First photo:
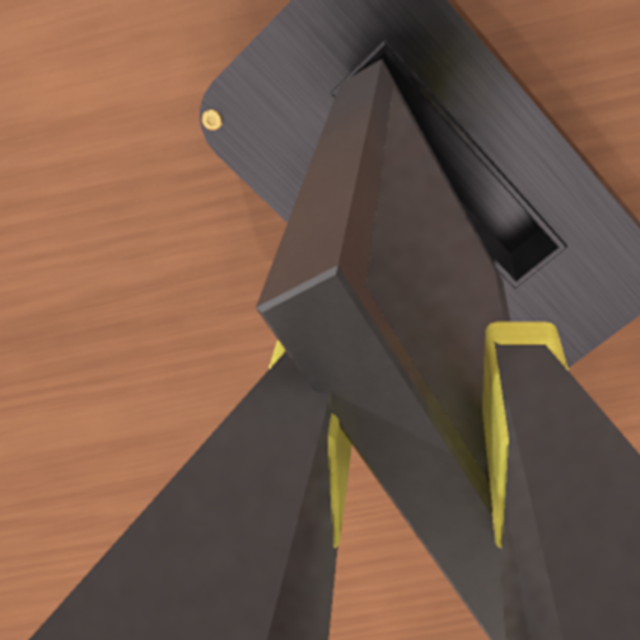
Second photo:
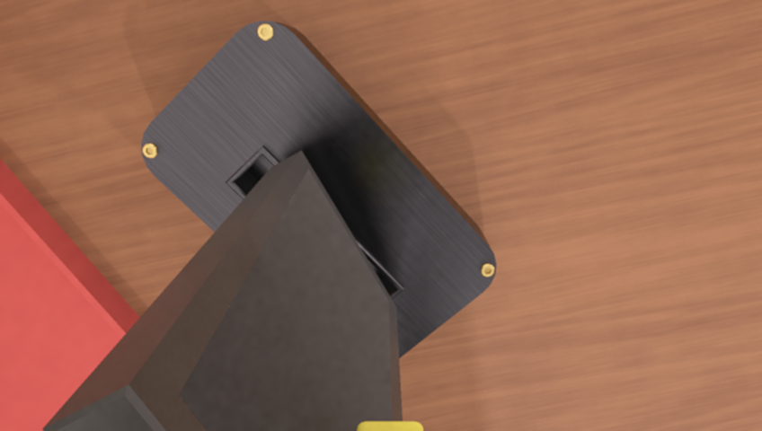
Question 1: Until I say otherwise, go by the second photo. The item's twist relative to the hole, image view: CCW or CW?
CW
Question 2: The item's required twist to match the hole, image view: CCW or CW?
CCW
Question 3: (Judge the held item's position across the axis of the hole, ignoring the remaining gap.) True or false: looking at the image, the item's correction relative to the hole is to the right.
False
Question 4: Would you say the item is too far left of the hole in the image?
No
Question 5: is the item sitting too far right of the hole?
yes
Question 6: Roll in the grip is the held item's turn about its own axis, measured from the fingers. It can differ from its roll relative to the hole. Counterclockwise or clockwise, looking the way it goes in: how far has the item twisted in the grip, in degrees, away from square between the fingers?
counterclockwise, 29 degrees
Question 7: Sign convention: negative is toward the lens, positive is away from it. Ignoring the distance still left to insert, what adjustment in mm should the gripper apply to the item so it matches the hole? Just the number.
3.0
